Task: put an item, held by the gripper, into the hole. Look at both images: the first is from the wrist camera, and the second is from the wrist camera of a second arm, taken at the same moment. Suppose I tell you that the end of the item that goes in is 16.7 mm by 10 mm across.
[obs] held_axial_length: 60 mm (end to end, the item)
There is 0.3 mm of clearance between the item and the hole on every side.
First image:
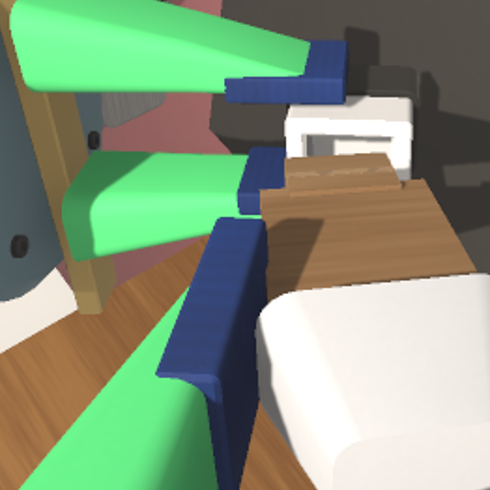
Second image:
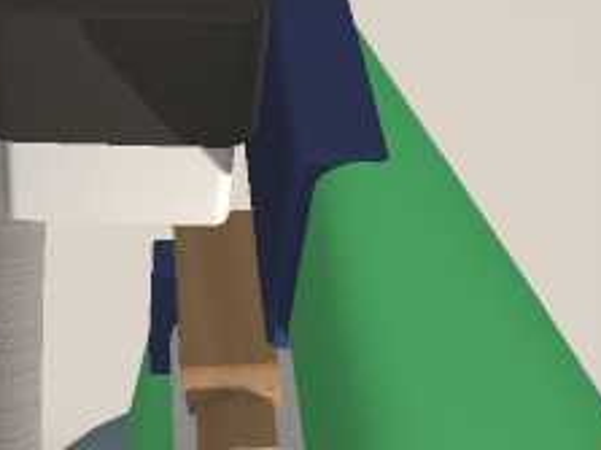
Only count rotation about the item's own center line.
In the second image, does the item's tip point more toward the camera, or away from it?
Toward
